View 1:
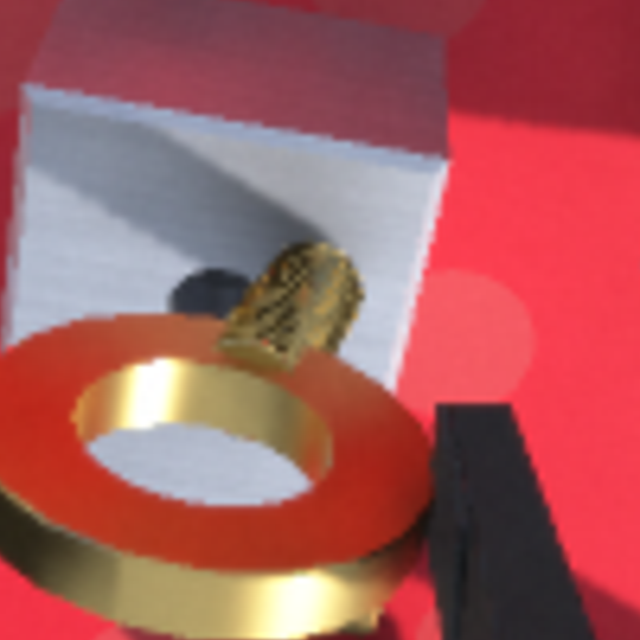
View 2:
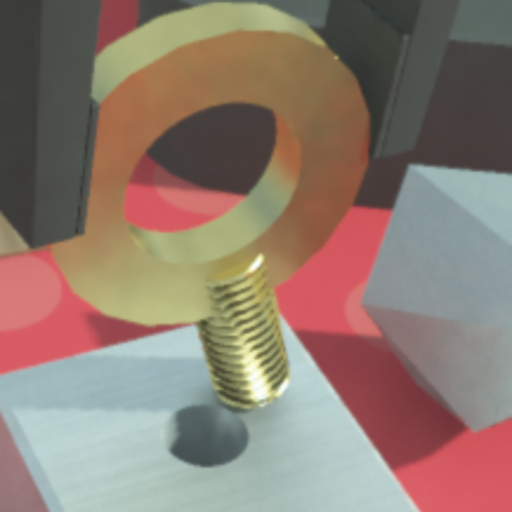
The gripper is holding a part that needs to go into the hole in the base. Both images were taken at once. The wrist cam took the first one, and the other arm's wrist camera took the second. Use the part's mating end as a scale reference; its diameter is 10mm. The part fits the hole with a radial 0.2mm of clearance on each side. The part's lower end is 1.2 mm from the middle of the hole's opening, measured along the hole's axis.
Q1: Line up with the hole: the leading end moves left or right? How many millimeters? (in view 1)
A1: left, 8.9 mm

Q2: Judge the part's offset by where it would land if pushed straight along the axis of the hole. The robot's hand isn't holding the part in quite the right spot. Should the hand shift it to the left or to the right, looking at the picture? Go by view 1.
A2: It should shift it to the left.

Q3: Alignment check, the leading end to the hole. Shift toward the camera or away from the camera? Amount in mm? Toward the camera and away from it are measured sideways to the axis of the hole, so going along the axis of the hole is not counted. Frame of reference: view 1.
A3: away, 5.1 mm

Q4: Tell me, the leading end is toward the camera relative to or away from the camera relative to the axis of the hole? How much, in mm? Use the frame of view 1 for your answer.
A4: toward, 5.1 mm

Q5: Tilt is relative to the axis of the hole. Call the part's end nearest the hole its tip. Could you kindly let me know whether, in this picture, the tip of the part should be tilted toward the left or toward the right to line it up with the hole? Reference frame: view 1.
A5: The tip should be tilted toward the left.

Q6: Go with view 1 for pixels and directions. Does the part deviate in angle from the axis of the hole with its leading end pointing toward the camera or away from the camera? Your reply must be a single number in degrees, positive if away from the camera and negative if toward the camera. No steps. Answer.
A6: 2.0

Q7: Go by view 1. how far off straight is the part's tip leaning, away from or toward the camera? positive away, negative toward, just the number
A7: +2.0°

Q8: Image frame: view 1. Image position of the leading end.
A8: (315, 287)

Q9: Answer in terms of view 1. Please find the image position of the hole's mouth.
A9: (217, 316)

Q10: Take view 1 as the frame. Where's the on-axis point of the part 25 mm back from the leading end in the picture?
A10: (235, 408)

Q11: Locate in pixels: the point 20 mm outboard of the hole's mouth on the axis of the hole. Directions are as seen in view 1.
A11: (199, 427)

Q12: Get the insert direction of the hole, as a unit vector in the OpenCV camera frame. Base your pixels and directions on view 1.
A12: [0.06, -0.58, 0.81]

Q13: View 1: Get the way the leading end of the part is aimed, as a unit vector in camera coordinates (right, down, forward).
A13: [0.29, -0.51, 0.81]

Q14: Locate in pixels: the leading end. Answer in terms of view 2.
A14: (251, 379)

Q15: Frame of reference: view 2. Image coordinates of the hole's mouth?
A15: (205, 435)

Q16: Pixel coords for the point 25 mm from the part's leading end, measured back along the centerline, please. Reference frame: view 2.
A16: (217, 232)

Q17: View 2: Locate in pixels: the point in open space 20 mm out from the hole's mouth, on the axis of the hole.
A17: (215, 309)

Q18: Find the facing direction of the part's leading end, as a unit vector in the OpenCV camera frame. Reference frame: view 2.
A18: [0.16, 0.68, 0.72]

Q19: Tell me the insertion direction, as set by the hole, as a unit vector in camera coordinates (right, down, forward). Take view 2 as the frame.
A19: [-0.07, 0.75, 0.66]

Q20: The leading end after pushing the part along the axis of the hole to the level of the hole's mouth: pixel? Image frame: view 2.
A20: (250, 386)

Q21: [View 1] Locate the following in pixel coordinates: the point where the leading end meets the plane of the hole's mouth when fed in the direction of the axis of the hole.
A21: (315, 281)

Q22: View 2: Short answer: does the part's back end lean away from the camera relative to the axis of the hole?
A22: no

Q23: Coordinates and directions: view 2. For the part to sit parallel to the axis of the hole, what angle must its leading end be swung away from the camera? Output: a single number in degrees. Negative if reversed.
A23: -5.5

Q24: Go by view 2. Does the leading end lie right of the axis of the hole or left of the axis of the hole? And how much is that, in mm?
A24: right, 4.9 mm

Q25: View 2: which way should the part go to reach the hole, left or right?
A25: left
